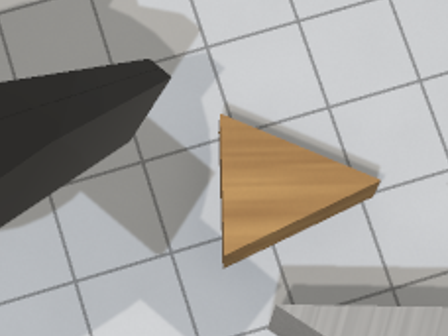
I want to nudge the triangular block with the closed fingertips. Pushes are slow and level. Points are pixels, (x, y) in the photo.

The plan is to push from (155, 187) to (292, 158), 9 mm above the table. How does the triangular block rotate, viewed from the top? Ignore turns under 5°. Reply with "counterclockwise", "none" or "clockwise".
clockwise
